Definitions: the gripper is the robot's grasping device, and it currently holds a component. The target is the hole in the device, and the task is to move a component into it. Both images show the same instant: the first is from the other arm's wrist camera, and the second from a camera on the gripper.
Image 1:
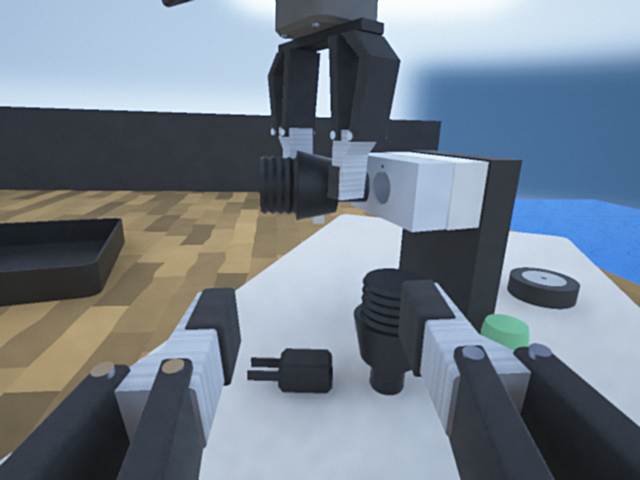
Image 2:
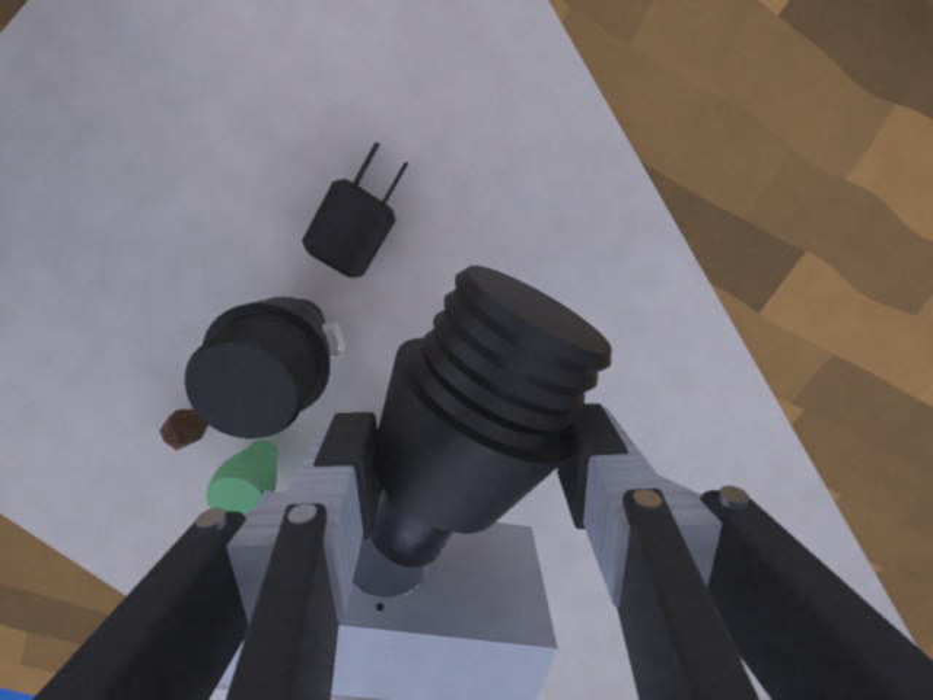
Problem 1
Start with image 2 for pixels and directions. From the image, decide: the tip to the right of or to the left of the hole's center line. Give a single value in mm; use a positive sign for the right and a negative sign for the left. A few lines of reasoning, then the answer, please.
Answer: Tip at (403, 535), hole at (386, 560)
Gap along the axis ≈ 9.9 mm
Pushed straight in, it lands at (397, 562)
Its miss has a component of 11.3 px to the right
Scale that way ≈ 3.73 px/mm
Offset = 11.3 / 3.73 = 3.0 mm
=> 3.0
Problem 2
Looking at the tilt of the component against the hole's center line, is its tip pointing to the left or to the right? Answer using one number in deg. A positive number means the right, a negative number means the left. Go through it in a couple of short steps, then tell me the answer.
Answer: Tip at (403, 535)
50 mm back along its center line: (495, 381)
If it were straight, that would be at (438, 363)
The difference has a component of 59.4 px to the right
At about 4.45 px/mm, that's 59.4 / 4.45 = 13.3 mm
Its back end leans asin(13.3 / 50) = 15° that way, so its tip points to the left
=> -15
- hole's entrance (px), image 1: (381, 187)
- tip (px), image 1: (366, 187)
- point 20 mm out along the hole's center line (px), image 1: (354, 188)
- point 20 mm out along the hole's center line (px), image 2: (398, 502)
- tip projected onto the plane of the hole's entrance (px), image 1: (378, 186)
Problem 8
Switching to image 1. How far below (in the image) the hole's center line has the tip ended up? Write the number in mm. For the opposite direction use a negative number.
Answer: -0.9
